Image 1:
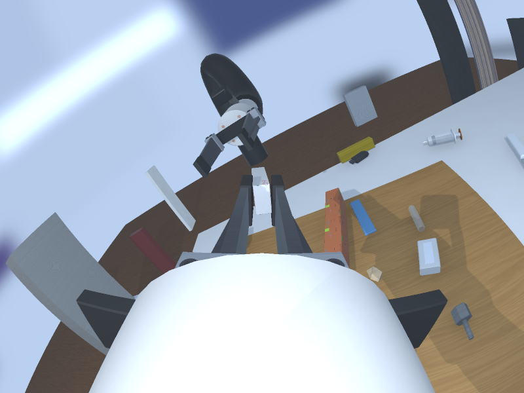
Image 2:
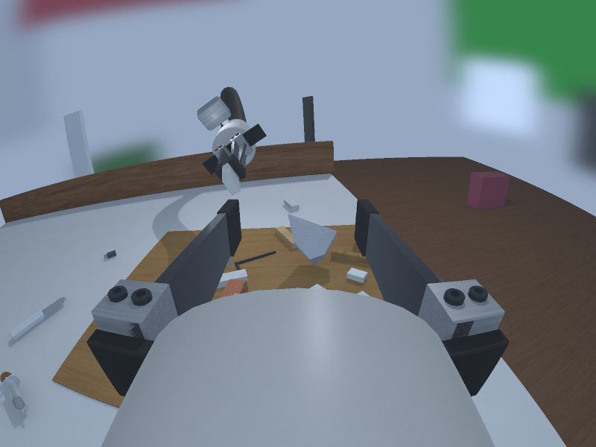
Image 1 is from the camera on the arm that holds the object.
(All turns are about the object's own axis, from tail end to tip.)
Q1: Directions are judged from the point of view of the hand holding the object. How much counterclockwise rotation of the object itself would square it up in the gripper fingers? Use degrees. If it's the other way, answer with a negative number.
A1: -5
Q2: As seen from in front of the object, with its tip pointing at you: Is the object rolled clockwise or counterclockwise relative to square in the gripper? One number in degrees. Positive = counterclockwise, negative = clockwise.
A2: -5
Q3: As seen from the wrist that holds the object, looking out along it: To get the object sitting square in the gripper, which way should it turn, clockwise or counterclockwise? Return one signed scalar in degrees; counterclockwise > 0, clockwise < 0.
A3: -5
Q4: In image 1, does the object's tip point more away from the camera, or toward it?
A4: Away
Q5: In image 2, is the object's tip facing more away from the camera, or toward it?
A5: Toward
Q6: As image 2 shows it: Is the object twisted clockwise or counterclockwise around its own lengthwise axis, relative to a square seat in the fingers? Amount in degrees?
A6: Clockwise, 5°
